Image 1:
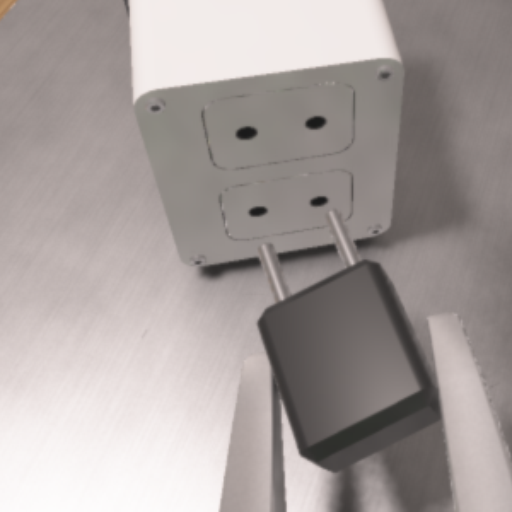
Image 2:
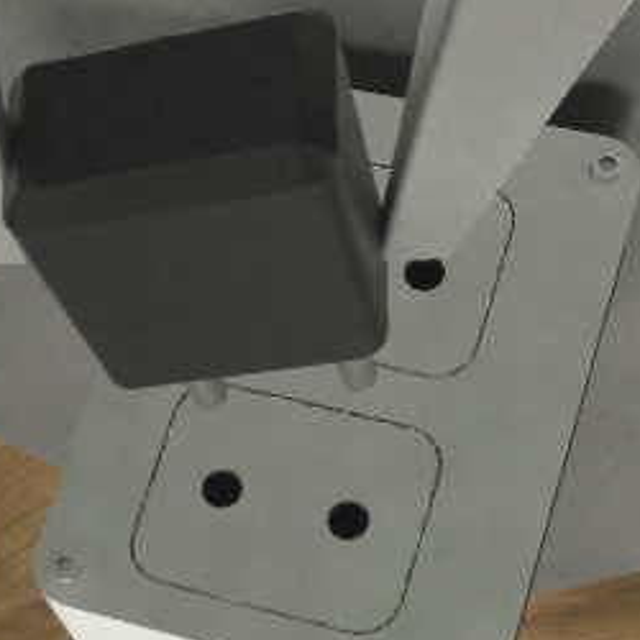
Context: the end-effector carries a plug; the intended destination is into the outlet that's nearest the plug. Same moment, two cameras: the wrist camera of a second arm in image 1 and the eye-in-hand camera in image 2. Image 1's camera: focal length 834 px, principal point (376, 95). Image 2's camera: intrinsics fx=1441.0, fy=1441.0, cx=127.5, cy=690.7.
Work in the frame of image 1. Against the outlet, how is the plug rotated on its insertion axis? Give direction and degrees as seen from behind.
Anticlockwise 17°

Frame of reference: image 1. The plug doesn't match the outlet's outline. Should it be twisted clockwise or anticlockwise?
clockwise

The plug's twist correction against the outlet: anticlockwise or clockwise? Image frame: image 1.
The twist correction is clockwise.

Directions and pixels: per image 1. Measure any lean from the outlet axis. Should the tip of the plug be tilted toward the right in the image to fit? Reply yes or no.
yes

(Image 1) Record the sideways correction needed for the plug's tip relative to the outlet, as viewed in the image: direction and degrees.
Right, 10°

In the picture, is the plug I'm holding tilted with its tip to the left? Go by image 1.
Yes

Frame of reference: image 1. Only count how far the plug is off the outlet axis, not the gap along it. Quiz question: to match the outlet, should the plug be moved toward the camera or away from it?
Toward it

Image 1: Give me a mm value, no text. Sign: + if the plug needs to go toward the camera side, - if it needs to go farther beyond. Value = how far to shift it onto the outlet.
4.3
